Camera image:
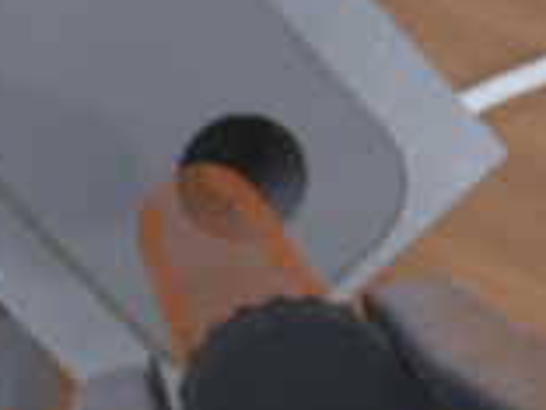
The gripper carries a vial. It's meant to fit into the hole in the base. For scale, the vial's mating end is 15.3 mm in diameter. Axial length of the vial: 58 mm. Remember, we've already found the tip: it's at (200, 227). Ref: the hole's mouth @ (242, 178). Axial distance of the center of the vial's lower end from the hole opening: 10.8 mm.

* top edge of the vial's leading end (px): (201, 169)
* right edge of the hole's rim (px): (307, 177)
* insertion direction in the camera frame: [-0.04, -0.16, 0.99]
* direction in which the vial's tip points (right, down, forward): [-0.02, -0.21, 0.98]
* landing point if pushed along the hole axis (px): (185, 207)

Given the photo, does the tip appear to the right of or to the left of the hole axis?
left

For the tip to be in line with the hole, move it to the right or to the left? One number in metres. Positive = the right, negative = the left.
0.007

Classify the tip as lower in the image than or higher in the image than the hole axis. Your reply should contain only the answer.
lower

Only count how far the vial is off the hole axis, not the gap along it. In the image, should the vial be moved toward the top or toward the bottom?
Top

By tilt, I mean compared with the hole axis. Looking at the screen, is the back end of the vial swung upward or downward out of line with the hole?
downward

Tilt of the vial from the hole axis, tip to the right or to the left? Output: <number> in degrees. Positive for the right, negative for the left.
1
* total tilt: 4 deg
